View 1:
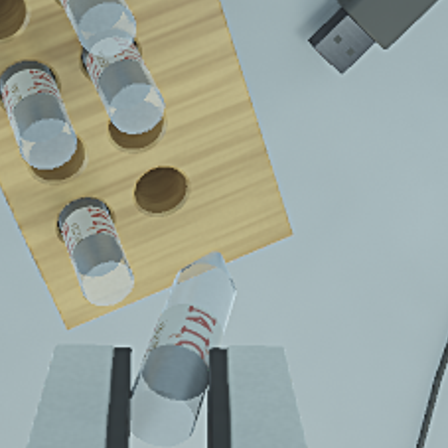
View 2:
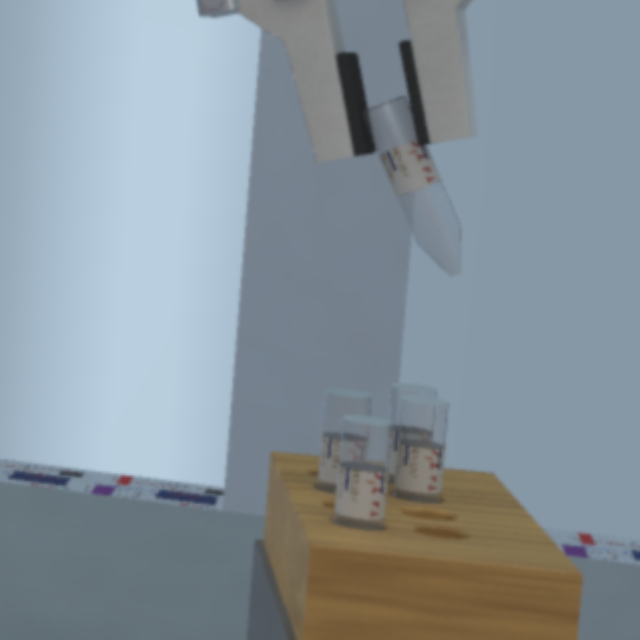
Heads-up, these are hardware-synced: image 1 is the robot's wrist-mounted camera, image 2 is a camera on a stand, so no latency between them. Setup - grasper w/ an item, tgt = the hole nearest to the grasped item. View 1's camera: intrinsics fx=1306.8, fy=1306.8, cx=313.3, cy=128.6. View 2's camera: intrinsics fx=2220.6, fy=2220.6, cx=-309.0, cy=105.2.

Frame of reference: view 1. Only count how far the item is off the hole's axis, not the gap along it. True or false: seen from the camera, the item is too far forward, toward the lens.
True

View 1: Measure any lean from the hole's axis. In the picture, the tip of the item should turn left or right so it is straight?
left

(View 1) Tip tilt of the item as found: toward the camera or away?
As found, the tip is tilted 11° away from the camera.

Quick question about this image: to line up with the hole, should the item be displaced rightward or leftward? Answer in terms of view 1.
It should be displaced leftward.

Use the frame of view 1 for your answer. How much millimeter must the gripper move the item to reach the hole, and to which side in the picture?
1.8 mm to the left

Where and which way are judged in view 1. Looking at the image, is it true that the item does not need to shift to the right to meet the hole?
Yes
